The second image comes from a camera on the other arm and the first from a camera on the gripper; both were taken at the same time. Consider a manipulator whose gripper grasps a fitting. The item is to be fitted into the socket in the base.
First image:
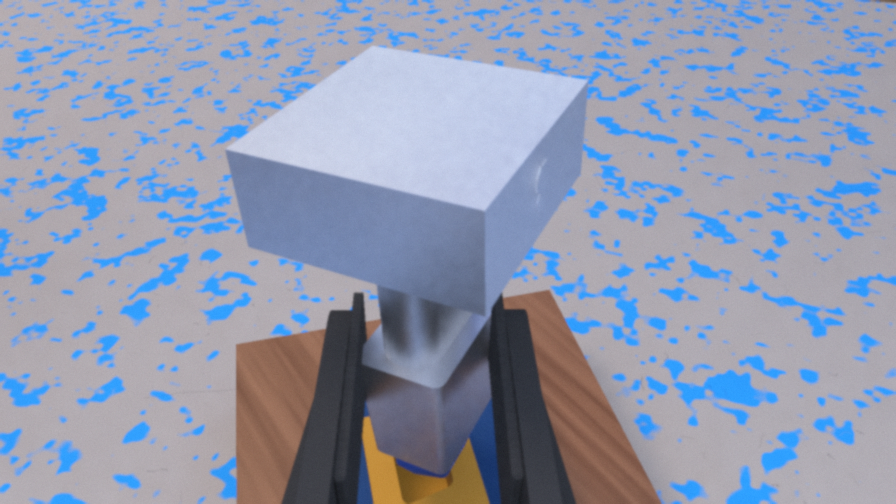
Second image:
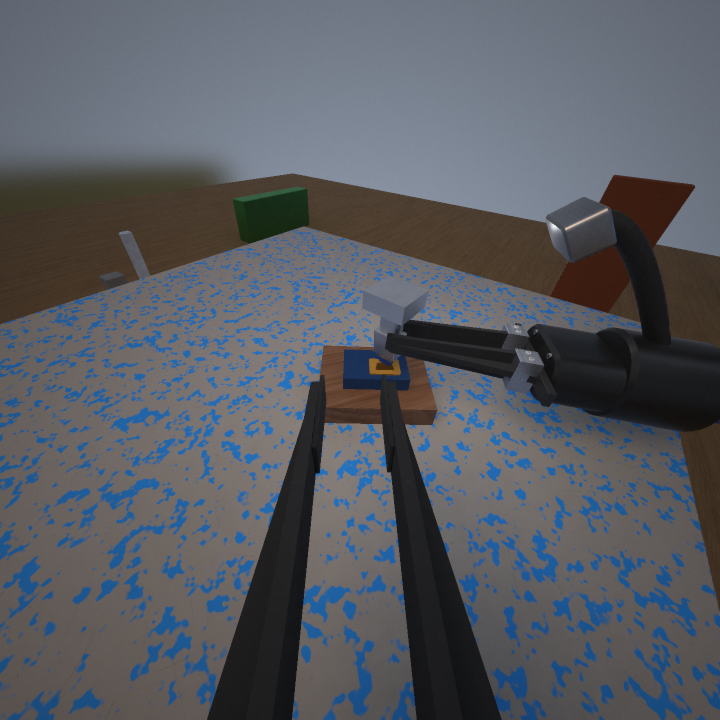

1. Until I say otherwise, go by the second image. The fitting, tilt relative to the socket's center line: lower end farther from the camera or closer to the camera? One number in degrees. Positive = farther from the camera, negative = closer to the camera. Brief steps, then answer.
If it were straight, the fitting would be seen about 50° from end-on
It's seen about 50° from end-on
Its back end leans 50 - 50 = 0°
Answer: 0
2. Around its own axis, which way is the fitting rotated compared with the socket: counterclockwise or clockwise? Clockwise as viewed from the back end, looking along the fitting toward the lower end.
clockwise
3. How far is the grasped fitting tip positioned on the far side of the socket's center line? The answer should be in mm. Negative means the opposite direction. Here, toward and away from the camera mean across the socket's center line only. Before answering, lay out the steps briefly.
The second image: lower end at [386, 361], socket at [384, 366]
The first image: lower end at [439, 455], socket at [421, 461]
Let g be the gap along the axis, d the offset away from the second image's camera, and s the offset to the right in the second image
s ≈ 0.7 mm
In the second image it looks 4.3 mm out along the axis: 0.75 g + 0.66 d = 4.3
In the first image it looks 3.6 mm across the axis (right is positive): 1.0 d - 0.05 s = 3.6
Solving: g = 2.5 mm, d = 3.6 mm
Answer: +3.6
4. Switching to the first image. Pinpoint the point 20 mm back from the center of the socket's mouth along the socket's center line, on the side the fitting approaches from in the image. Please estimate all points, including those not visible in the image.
[415, 390]
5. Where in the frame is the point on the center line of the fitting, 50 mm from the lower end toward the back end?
[426, 244]
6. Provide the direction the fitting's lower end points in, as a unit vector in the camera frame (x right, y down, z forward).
[0.04, 0.80, 0.60]
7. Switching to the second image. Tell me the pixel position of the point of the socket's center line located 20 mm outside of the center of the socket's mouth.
[387, 349]
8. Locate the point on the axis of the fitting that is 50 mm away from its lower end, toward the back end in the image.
[392, 315]
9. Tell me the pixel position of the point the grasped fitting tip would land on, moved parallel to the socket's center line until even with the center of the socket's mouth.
[385, 363]
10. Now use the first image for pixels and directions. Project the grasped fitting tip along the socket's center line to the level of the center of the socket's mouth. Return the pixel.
[440, 463]
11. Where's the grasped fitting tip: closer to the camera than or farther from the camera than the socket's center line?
closer
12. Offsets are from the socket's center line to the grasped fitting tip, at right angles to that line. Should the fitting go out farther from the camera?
Yes
